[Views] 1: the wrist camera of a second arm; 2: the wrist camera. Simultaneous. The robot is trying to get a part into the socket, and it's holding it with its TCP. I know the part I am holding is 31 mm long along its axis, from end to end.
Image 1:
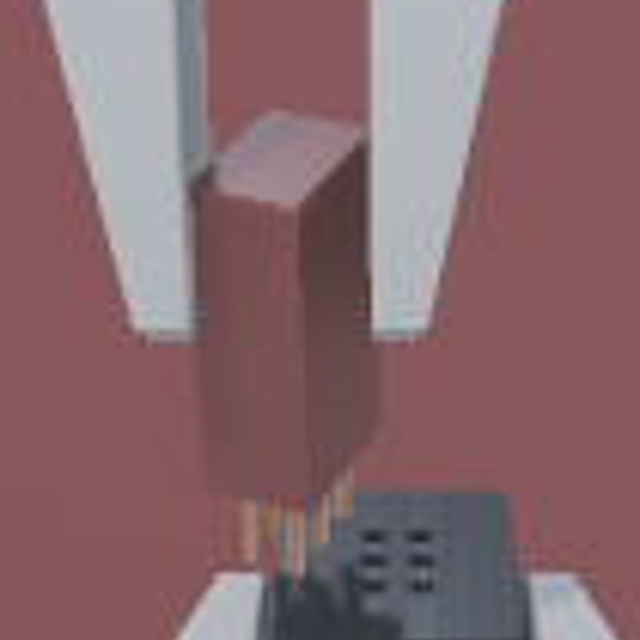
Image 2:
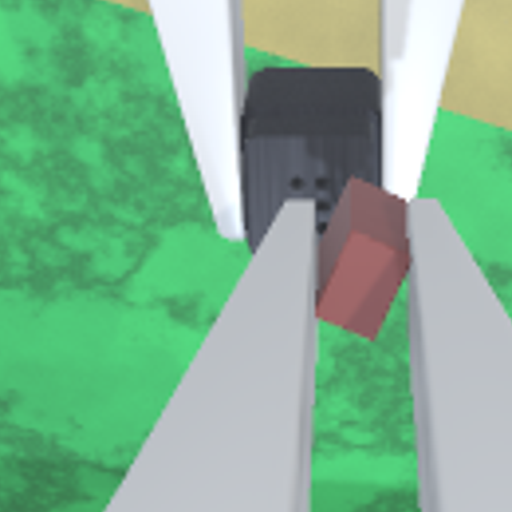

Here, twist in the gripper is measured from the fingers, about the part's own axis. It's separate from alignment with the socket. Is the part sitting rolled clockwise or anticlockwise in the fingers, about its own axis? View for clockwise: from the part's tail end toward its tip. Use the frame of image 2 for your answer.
clockwise
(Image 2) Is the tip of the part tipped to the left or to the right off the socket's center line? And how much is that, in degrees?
0 degrees
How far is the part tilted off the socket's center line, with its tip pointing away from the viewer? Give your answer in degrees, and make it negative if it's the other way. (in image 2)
9
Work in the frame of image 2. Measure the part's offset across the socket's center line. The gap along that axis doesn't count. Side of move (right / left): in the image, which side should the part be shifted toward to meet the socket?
Left
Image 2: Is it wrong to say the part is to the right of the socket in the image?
No
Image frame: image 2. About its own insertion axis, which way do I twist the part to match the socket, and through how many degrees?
Counterclockwise, through 24 degrees.
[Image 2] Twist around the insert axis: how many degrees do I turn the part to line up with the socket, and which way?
24°, counterclockwise
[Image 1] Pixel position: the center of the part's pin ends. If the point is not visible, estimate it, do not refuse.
(299, 534)
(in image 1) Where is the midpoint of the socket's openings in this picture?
(396, 560)
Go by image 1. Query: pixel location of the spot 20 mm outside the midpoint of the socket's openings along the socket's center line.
(396, 306)
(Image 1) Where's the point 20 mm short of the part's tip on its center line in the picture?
(287, 298)
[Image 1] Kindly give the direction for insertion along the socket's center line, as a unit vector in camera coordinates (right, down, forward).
[0.00, 0.90, 0.43]
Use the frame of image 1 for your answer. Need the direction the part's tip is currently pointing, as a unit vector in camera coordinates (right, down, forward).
[0.01, 0.82, 0.57]
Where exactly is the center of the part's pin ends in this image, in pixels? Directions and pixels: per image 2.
(360, 210)
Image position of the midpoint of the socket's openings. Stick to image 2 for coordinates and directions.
(310, 206)
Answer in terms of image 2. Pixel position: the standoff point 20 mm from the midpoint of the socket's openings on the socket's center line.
(305, 276)
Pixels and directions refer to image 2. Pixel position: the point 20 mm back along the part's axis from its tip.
(361, 257)
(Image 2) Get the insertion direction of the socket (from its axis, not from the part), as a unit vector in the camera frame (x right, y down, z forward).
[-0.01, -0.33, 0.94]
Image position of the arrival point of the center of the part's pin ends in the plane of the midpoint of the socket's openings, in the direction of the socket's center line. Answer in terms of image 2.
(360, 202)
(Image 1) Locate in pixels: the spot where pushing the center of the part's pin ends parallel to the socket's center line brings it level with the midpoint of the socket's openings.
(299, 564)
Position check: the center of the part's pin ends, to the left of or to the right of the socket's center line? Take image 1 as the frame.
left
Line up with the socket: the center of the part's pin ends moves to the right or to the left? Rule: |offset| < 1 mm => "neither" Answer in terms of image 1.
right
